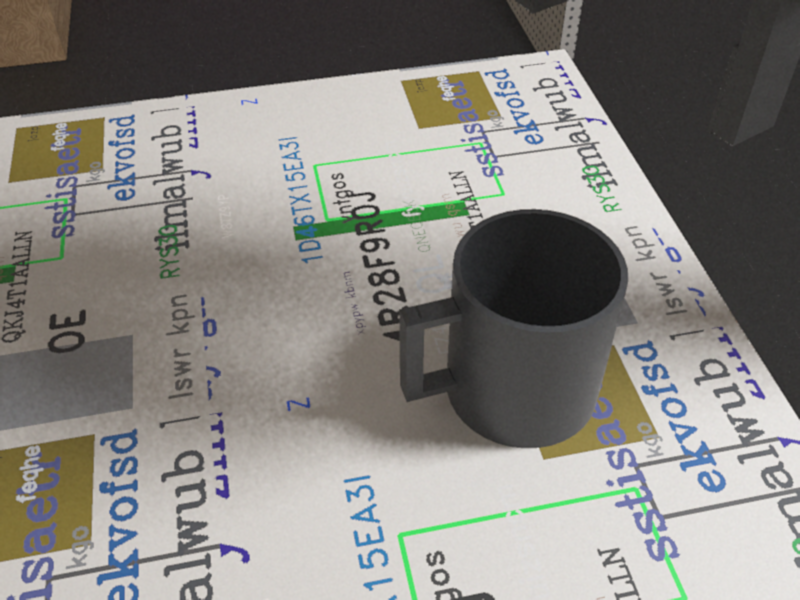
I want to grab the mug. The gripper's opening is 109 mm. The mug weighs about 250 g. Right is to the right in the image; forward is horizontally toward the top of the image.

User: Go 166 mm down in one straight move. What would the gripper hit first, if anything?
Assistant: The pentagonal solid steel block
